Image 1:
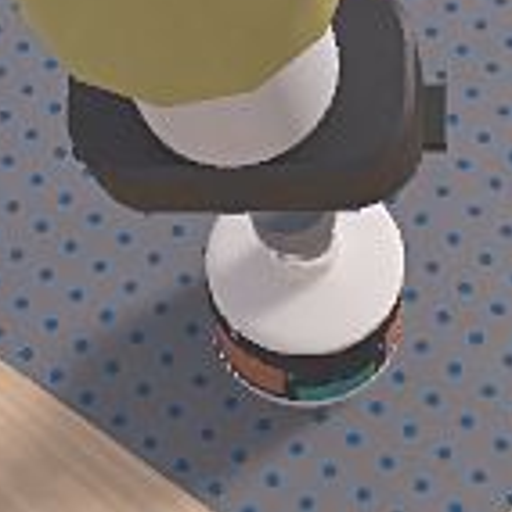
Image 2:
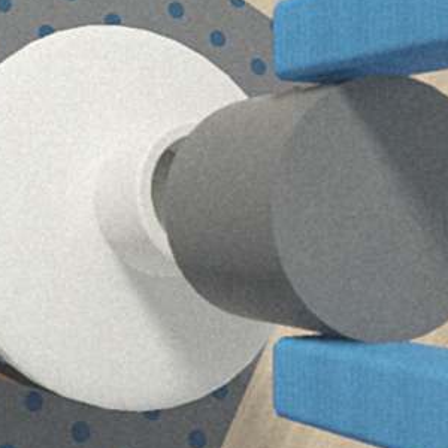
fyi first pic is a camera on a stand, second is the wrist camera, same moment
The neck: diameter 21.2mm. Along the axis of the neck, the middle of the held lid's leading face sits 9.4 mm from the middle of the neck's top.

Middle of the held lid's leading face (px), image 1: (294, 215)
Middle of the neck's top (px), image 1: (304, 235)
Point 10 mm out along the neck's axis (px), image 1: (304, 220)
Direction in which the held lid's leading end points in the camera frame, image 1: [0.16, 0.57, 0.80]
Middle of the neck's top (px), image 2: (209, 195)
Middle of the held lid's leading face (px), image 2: (260, 208)
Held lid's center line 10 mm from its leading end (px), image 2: (347, 208)
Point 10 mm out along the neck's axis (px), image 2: (276, 183)
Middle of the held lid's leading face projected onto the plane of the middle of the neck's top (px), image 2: (197, 217)
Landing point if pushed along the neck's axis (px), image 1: (295, 229)
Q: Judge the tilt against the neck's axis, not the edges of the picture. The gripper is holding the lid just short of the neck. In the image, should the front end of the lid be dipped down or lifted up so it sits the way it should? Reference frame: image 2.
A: down
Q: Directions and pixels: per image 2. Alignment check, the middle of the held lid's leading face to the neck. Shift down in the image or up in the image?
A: Up
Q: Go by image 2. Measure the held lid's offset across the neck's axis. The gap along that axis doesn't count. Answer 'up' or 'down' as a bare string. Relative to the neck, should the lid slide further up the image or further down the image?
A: up
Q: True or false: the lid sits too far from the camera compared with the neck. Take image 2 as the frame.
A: False
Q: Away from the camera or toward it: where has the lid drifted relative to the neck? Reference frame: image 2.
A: Toward it
